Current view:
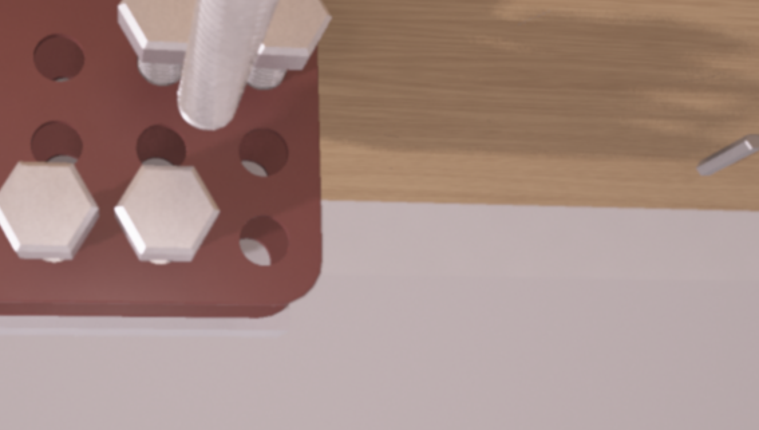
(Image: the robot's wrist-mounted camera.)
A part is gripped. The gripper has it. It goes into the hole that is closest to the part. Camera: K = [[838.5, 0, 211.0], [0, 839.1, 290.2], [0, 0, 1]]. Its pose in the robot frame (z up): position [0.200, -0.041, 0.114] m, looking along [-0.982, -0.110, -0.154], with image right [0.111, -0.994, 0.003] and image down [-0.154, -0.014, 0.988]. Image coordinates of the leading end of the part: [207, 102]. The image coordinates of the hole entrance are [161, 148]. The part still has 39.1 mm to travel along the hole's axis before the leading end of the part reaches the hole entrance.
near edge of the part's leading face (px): [201, 129]
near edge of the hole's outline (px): [156, 172]
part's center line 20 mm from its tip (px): [219, 60]
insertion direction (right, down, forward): [-0.11, 0.15, 0.98]
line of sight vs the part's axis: 21.5°
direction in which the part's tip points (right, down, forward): [-0.11, 0.14, 0.98]
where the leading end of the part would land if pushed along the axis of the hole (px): [190, 162]
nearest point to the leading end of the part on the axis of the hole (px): [172, 84]
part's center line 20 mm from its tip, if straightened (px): [219, 59]

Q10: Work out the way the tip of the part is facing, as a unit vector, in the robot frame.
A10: [-1.00, 0.00, -0.02]

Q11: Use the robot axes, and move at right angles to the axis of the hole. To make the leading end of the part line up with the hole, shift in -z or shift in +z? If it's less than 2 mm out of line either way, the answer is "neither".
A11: -z

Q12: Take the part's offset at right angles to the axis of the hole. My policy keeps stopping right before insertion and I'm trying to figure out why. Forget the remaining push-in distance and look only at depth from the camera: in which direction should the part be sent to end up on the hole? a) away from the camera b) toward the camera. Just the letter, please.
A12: a

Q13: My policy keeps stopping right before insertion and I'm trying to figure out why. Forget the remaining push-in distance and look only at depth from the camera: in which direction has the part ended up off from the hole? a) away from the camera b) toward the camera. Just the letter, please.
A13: b

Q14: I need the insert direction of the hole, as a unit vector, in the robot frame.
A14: [-1.00, 0.00, 0.00]
